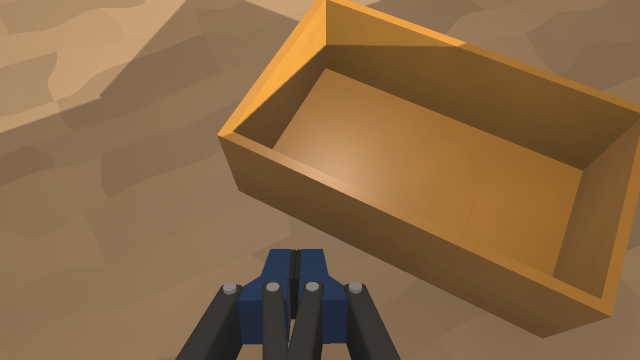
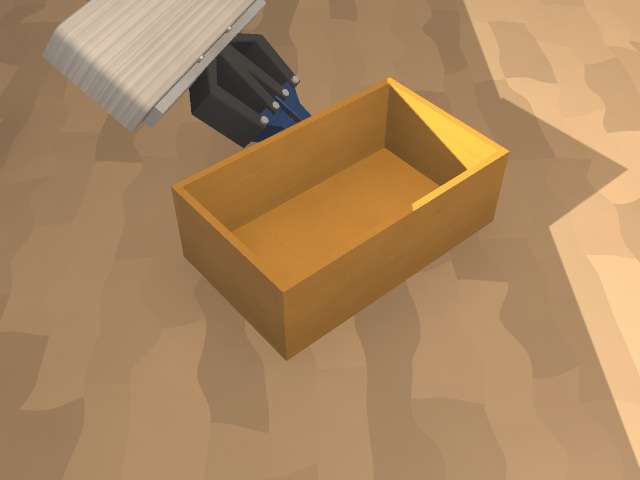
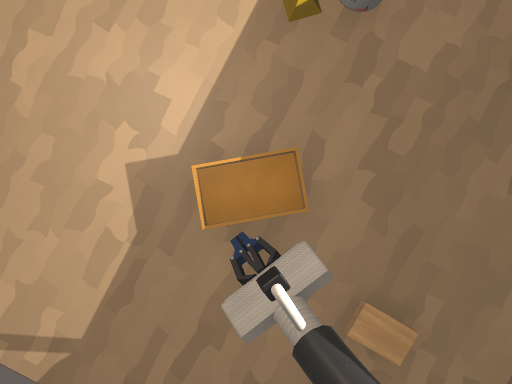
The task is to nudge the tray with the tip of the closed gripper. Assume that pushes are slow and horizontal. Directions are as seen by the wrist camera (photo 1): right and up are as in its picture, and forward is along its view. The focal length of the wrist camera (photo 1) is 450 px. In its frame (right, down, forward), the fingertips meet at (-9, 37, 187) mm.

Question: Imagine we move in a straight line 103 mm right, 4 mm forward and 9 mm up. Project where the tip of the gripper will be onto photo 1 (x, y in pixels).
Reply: (541, 246)

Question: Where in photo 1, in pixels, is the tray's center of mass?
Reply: (423, 161)

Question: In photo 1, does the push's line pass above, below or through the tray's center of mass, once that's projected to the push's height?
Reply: Below it

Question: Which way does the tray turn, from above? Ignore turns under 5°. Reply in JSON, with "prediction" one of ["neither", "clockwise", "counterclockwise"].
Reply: {"prediction": "counterclockwise"}

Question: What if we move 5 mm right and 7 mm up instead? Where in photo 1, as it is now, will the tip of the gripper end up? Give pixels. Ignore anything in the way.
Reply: (309, 253)

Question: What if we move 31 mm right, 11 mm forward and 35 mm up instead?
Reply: (368, 184)

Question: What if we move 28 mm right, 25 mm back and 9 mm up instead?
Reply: (370, 258)
